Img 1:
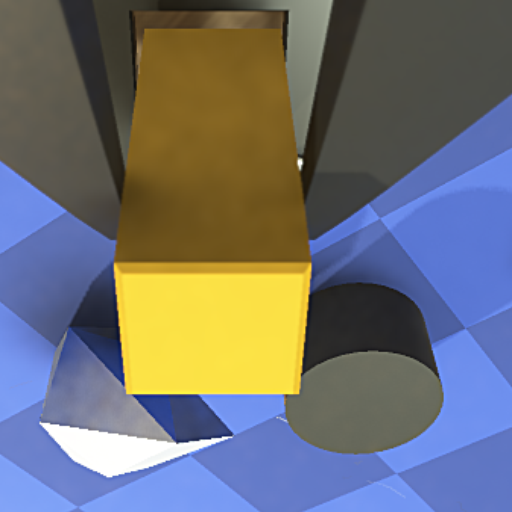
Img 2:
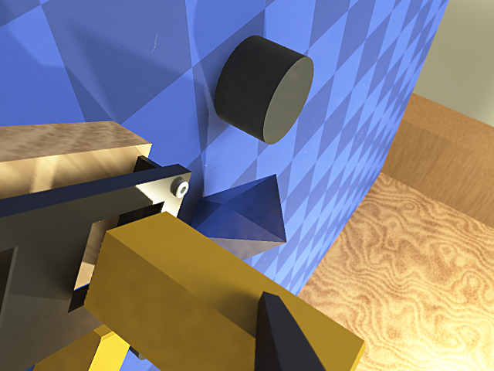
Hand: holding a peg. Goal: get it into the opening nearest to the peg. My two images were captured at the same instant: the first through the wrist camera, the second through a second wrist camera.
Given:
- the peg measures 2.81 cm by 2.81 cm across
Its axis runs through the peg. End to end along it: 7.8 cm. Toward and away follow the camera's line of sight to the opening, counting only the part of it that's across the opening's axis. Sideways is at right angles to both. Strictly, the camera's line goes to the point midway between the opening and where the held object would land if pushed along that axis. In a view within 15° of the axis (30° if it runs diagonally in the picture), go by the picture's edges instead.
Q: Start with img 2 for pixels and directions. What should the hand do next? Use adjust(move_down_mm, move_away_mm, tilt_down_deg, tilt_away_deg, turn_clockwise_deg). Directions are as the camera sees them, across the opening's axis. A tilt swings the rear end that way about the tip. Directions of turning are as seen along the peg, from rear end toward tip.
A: adjust(0.8, 0.2, 0, 0, 0)
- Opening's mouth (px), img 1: (209, 81)
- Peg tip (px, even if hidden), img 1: (212, 86)
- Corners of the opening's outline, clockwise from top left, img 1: (131, 12), (286, 12), (278, 142), (140, 142)
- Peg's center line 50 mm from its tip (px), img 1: (212, 226)
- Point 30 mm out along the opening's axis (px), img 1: (209, 157)
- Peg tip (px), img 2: (124, 254)
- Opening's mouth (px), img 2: (119, 253)
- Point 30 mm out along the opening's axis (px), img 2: (189, 305)
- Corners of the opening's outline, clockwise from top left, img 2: (93, 224), (163, 202), (138, 276), (69, 311)
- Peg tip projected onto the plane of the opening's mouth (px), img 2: (120, 251)
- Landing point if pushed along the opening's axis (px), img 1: (212, 82)
